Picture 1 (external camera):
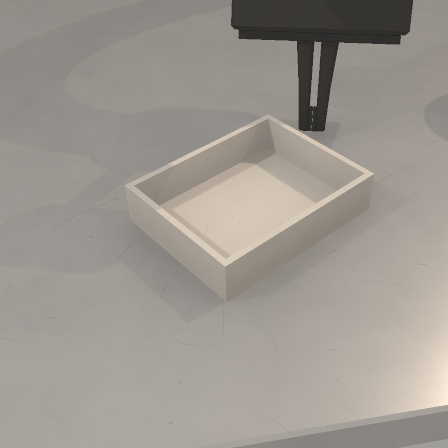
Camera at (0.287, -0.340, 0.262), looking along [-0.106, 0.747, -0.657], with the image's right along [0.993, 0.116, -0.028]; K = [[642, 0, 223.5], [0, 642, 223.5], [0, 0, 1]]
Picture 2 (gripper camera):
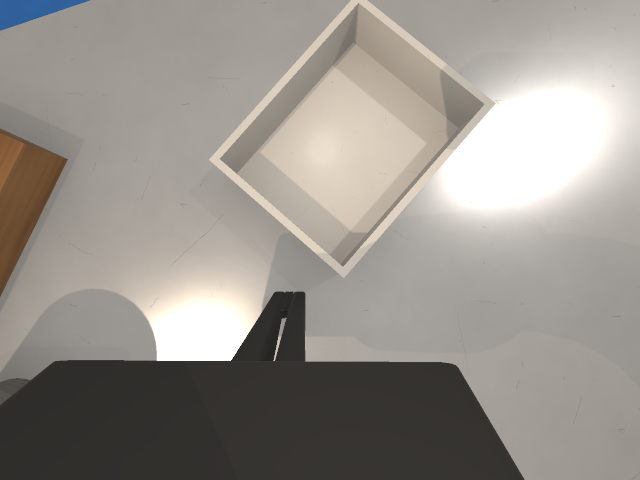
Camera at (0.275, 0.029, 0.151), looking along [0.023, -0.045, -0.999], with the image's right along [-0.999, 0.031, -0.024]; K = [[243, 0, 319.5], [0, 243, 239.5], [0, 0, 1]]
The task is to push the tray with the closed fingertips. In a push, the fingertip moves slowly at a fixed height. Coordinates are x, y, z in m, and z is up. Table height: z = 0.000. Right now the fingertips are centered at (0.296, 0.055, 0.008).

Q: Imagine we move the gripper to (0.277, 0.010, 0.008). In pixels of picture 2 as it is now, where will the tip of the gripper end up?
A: (321, 218)

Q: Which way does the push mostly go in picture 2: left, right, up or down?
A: up

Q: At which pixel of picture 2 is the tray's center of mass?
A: (347, 146)

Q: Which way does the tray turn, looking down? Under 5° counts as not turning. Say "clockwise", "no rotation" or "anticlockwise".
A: no rotation
